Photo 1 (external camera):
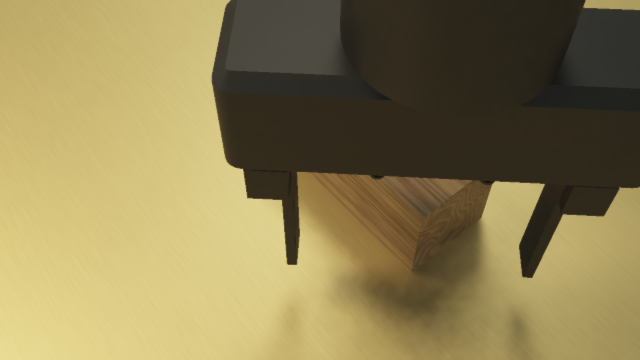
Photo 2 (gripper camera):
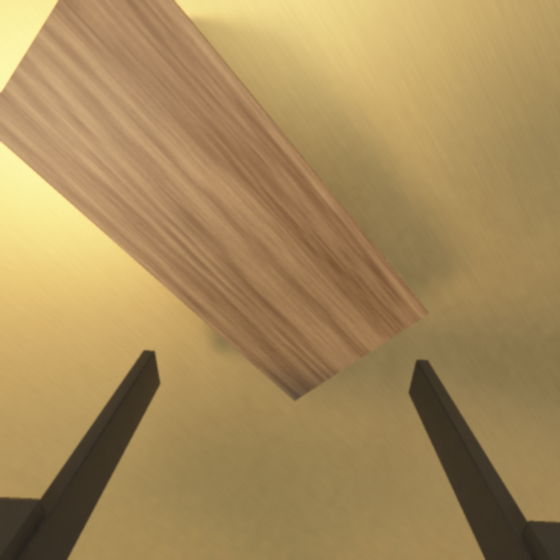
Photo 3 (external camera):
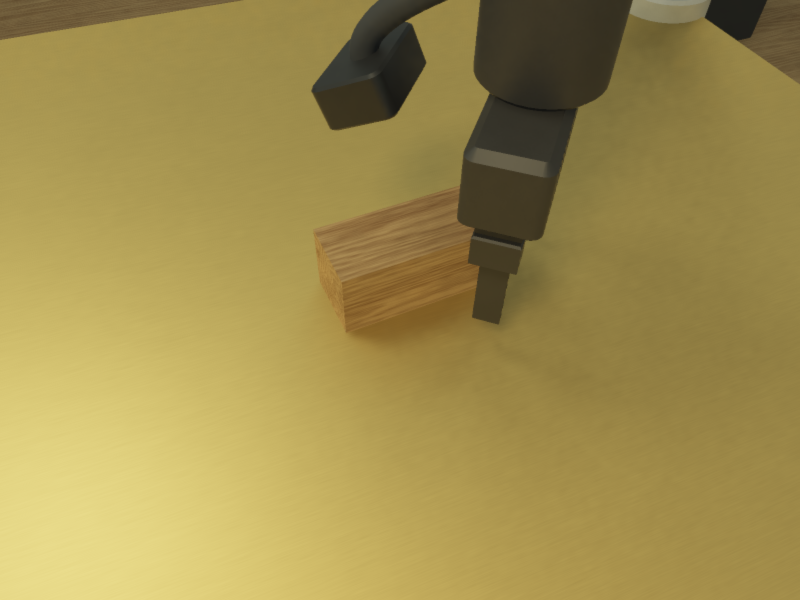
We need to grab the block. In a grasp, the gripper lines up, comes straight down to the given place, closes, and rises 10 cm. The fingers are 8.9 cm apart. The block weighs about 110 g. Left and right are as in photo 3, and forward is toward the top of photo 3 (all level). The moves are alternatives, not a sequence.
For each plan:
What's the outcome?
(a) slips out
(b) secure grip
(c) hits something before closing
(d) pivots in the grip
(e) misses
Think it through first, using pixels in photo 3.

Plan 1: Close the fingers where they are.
Open fingertips: (486, 316) and (520, 212)
Their height above the table: 2.5 cm
Way in: clear.
The fingers overlap it by 2.0 cm from their tips.
They meet a corner or a slope.
That's too steep for friction to hold.
Answer: a

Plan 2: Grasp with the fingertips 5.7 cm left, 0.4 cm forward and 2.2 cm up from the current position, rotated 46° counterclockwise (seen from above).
Open fingertips: (373, 182) and (447, 279)
Their height above the table: 4.7 cm
Way in: clear.
Between the pads: nothing. They close 0.2 cm short of it.
Answer: e

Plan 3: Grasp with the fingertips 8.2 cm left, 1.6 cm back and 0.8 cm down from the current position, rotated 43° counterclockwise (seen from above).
Open fingertips: (336, 239) and (395, 345)
Their height above the table: 1.7 cm
Way in: clear.
The fingers overlap it by 2.7 cm from their tips.
Width at the pads: 4.5 cm
Once gripped, the pads press on it about 5° from head-on.
Weight: about 110 g
Center of mass: (406, 256), 3.1 cm horizontally from the middle of where it's gripped
The pads can hold that.
Answer: b
